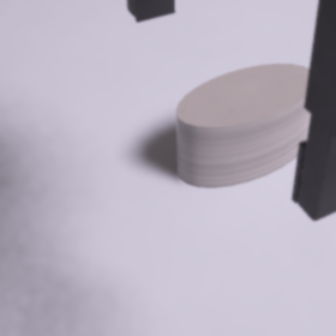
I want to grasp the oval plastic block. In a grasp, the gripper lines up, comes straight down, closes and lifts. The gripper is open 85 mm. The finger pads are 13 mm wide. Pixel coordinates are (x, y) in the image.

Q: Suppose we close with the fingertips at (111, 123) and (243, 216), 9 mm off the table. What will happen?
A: A finger catches its edge, and pushes it aside.
